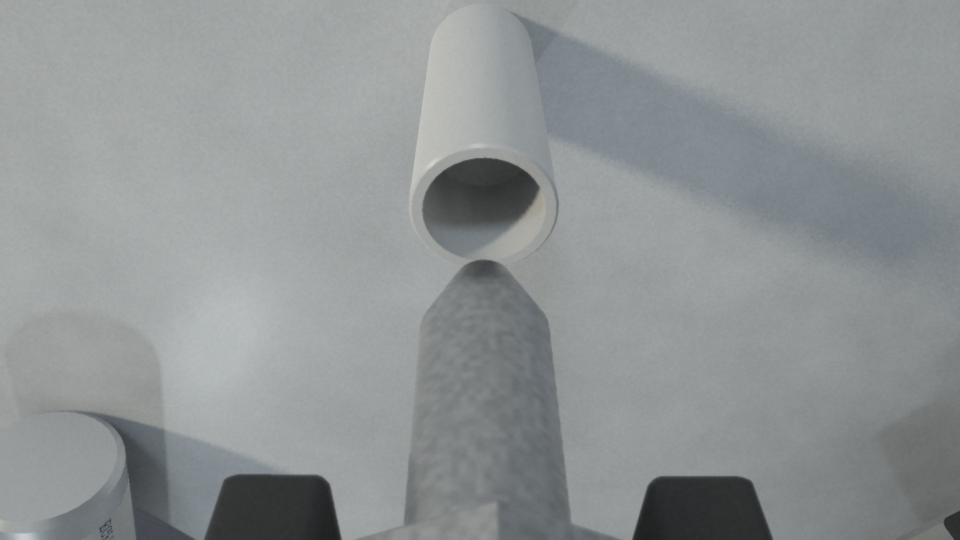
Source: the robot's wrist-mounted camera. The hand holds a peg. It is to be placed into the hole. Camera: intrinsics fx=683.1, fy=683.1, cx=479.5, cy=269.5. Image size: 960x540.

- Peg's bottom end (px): (483, 281)
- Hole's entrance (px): (483, 212)
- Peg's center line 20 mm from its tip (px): (485, 406)
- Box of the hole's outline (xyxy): [422, 158, 545, 260]
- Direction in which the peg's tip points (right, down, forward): [-0.01, -0.67, 0.74]
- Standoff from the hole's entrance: 9.2 mm
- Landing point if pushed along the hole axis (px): (483, 239)
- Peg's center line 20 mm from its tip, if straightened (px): (485, 400)
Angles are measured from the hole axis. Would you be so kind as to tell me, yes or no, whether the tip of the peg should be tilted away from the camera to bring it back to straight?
Yes
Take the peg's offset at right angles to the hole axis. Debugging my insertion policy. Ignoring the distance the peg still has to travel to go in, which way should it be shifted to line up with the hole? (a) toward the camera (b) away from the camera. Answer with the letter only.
a
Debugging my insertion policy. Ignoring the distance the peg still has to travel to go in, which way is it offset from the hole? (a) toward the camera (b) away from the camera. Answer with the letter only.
b
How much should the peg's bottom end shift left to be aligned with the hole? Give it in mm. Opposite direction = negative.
-0.2
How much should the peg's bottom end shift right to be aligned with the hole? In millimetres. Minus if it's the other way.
0.2
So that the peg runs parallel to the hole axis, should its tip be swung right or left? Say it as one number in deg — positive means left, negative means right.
0
